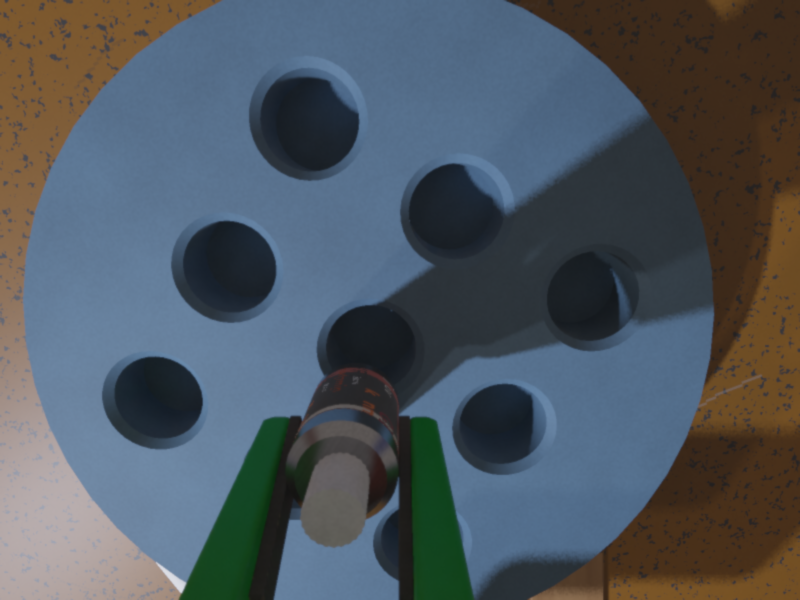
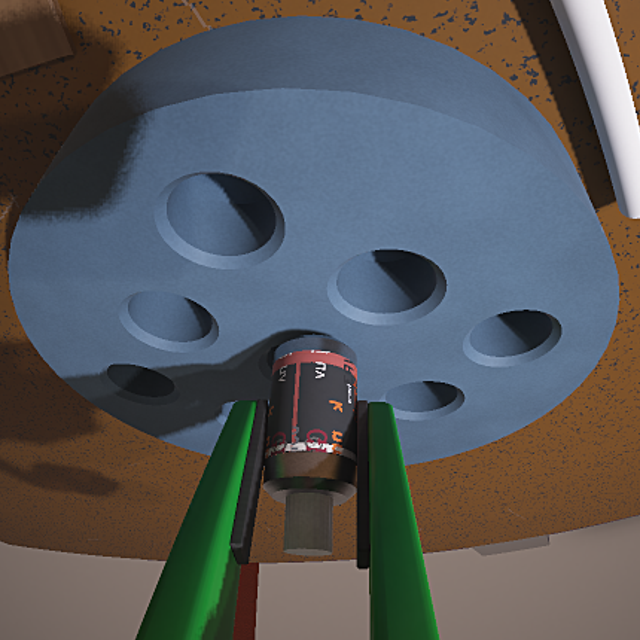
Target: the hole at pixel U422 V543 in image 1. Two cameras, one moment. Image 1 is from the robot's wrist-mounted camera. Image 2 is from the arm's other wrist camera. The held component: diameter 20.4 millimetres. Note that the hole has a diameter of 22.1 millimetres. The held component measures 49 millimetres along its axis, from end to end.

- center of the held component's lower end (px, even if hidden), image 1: (356, 400)
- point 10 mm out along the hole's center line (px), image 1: (424, 570)
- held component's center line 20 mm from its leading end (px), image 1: (349, 437)
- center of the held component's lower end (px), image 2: (315, 352)
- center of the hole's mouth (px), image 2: (218, 224)
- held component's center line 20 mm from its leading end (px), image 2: (312, 427)
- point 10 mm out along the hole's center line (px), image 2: (208, 263)
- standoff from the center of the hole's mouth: 2 mm
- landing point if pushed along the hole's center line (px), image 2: (316, 344)
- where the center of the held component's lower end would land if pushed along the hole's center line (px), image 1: (357, 397)
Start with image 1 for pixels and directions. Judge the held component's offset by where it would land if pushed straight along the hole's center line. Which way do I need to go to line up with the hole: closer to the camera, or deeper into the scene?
Deeper into the scene.
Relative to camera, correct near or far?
Far
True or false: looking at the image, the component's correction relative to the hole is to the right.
True
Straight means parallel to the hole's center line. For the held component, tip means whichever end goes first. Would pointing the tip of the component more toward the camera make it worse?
No
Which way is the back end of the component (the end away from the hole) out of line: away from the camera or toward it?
Toward it
